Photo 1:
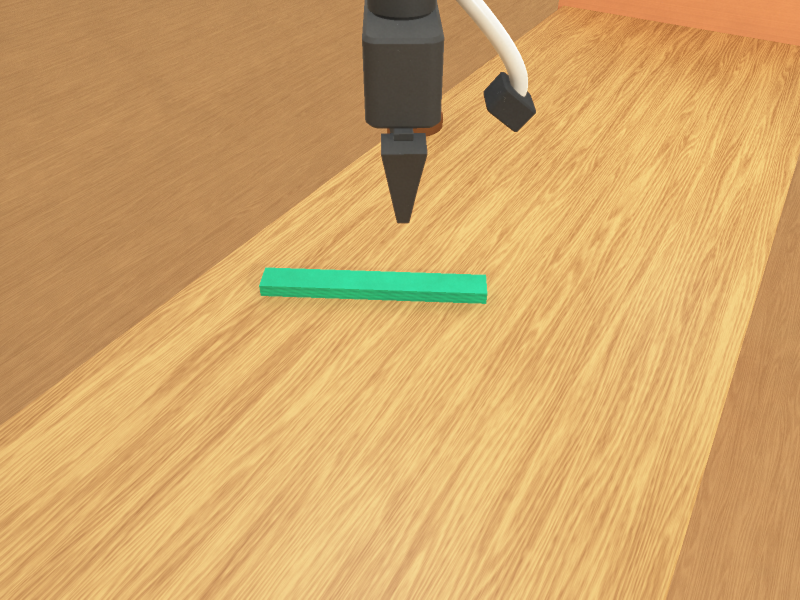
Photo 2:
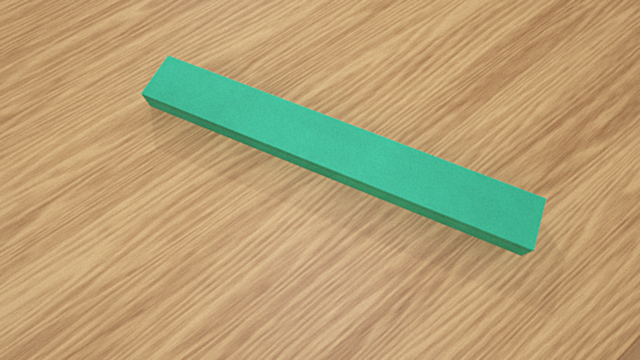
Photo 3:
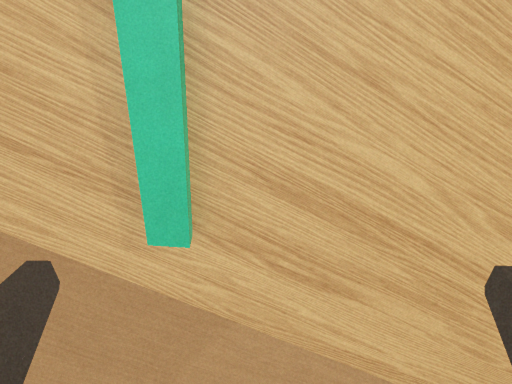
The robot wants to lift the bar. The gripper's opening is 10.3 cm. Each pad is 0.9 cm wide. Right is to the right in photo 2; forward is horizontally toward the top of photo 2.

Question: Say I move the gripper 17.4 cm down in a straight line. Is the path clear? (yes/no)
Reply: no
